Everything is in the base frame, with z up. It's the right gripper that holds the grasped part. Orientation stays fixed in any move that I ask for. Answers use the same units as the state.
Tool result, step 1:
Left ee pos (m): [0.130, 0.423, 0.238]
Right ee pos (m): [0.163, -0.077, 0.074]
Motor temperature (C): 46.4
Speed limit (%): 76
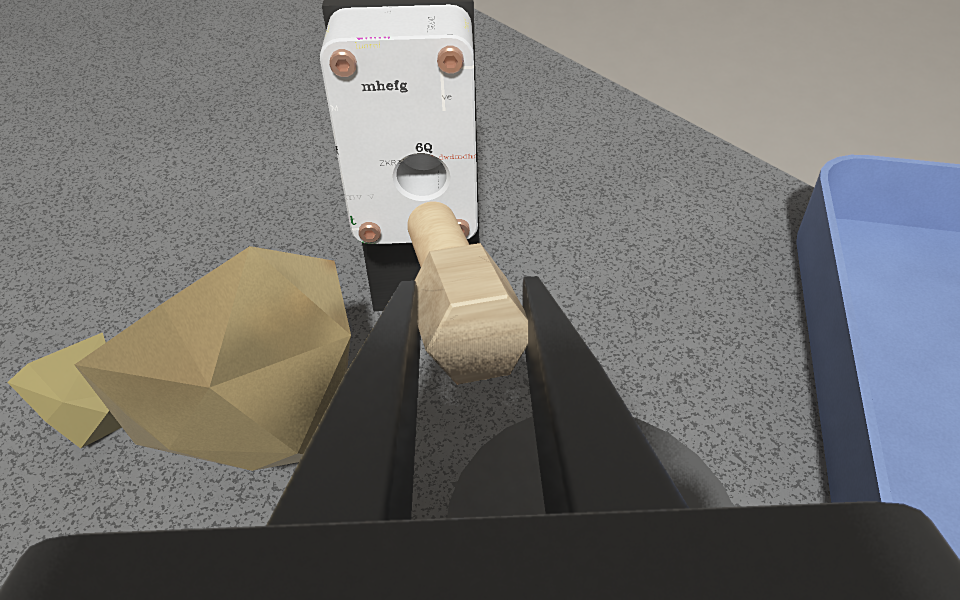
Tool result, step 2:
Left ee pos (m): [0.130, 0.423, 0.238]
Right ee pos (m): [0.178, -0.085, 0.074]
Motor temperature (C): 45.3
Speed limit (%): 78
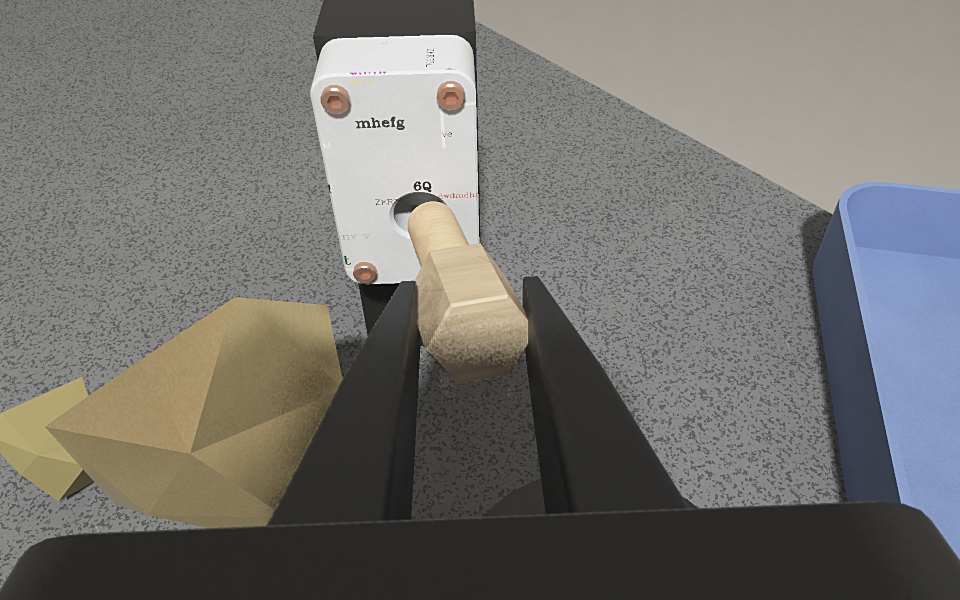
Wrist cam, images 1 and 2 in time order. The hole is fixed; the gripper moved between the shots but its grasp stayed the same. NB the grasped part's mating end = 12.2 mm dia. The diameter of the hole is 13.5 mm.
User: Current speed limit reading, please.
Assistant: 78%
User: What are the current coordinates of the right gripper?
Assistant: [0.178, -0.085, 0.074]
